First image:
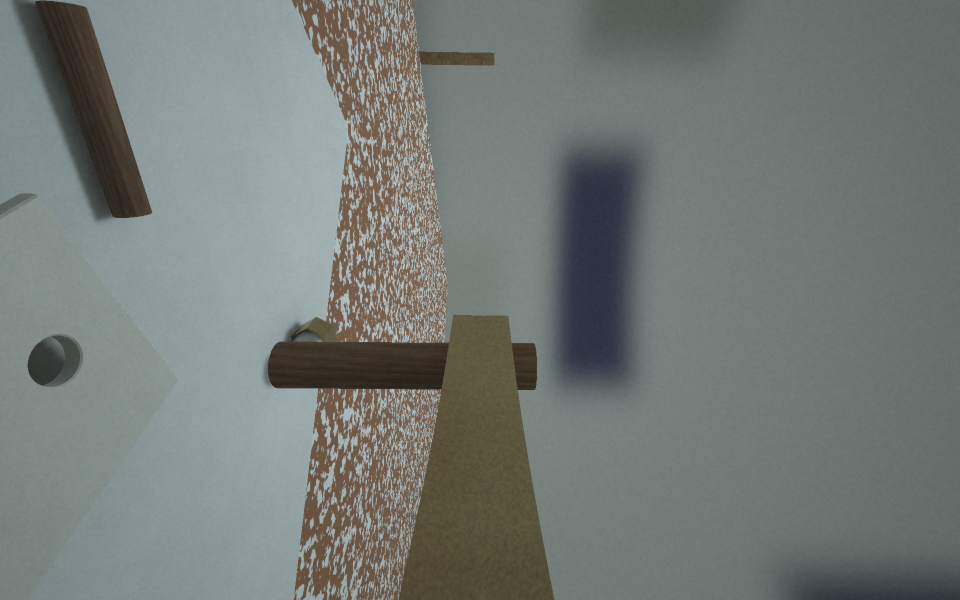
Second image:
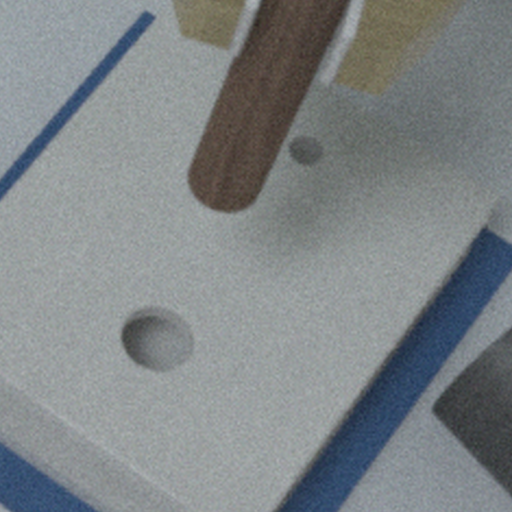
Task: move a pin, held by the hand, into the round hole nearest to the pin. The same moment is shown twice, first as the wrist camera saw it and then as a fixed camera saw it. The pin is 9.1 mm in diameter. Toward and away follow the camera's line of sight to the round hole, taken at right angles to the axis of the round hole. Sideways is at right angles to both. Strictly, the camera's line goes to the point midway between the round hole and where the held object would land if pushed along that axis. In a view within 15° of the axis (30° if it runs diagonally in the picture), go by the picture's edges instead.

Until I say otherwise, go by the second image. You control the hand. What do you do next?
It's lined up and straight, so guide it straight in.
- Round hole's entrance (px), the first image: (57, 361)
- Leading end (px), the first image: (279, 364)
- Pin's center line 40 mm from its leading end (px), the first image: (484, 366)
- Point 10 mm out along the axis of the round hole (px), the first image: (108, 361)
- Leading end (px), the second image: (224, 180)
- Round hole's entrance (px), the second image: (158, 337)
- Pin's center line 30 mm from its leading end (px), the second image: (282, 46)
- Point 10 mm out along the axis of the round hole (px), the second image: (171, 305)
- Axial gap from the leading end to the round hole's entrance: 43.7 mm
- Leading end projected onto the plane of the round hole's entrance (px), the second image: (158, 336)
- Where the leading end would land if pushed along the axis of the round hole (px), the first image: (56, 361)
